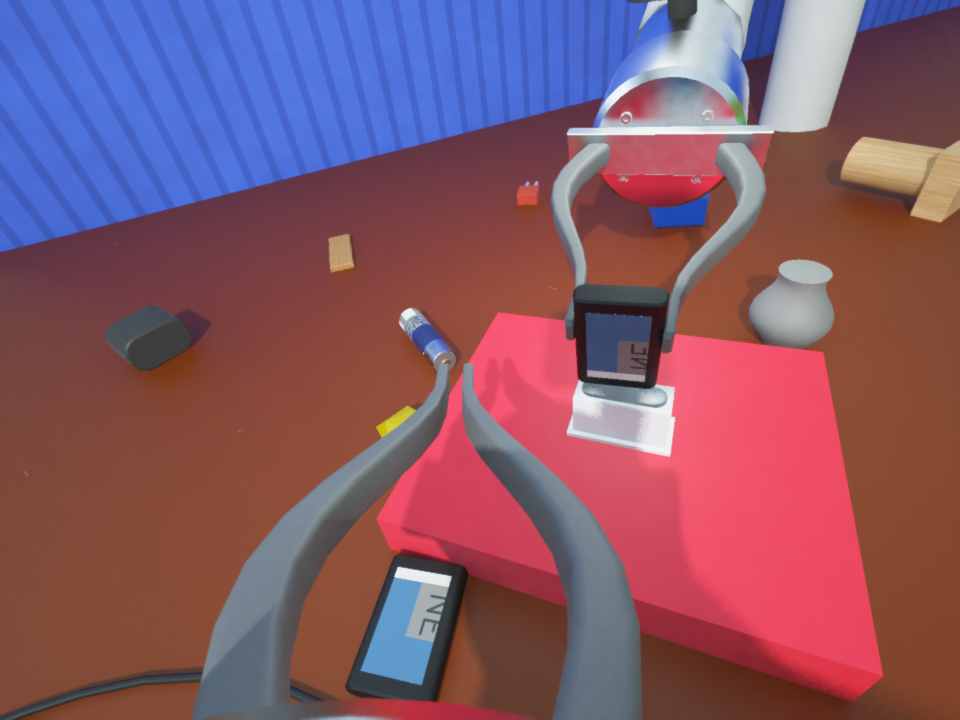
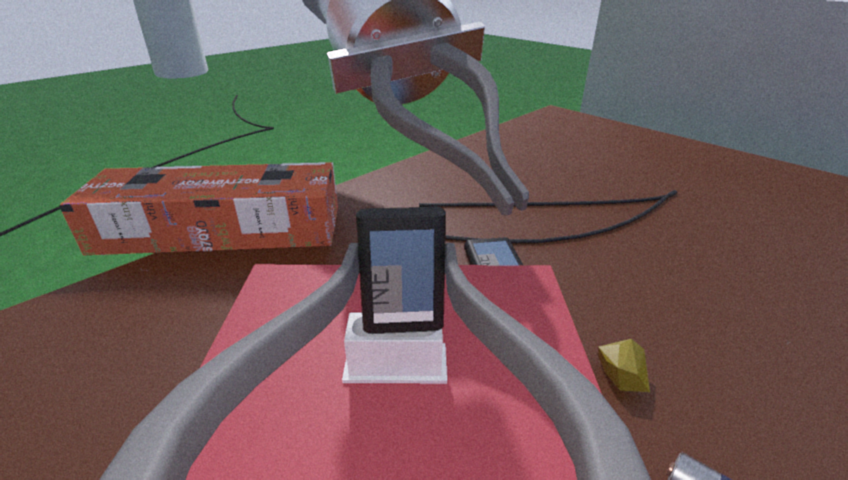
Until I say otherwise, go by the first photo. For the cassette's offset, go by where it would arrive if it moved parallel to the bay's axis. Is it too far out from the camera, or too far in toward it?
Too far out from the camera, 4.1 mm.

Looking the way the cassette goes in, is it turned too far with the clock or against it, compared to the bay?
Against it

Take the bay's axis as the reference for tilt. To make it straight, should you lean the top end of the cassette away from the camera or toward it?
away

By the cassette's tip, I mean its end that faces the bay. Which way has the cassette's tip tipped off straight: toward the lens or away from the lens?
Away from the lens, by 10°.

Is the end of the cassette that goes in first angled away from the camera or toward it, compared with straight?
away

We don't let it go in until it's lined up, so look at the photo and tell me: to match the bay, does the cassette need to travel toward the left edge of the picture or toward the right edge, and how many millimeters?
Toward the right edge, 3.1 mm

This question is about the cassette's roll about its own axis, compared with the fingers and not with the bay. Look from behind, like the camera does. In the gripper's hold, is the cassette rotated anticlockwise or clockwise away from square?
It's rotated anticlockwise by 5 degrees.

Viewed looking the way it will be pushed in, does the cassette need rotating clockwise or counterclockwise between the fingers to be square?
clockwise

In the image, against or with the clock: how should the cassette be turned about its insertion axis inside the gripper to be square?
with the clock
